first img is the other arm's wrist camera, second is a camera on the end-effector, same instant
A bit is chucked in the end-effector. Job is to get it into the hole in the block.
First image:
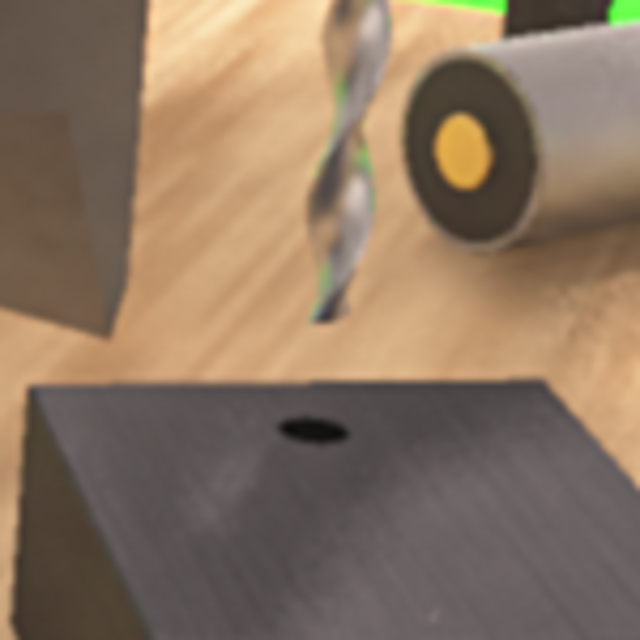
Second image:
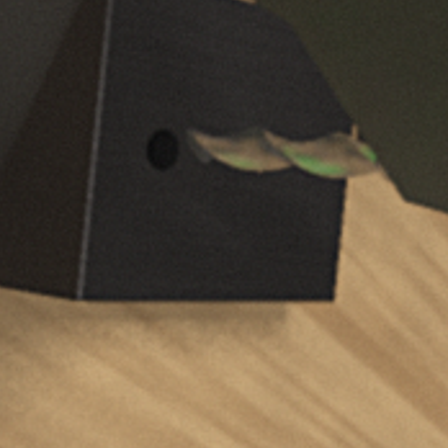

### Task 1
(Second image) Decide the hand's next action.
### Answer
Move the bit 1.2 mm toward the bottom of the picture and 2.3 mm to the far side. Then slide it straight in.
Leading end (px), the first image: (329,315)
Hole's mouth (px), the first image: (313,430)
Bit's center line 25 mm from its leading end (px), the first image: (356,36)
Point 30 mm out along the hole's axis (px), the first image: (346,97)
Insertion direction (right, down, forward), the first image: [-0.09, 0.96, 0.27]
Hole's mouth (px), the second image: (163,149)
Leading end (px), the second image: (197,144)
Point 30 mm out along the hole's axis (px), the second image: (313,162)
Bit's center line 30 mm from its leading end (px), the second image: (357,156)
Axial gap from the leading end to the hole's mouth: 9.7 mm
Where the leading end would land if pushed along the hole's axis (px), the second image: (151,140)
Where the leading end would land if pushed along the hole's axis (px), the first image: (318,420)
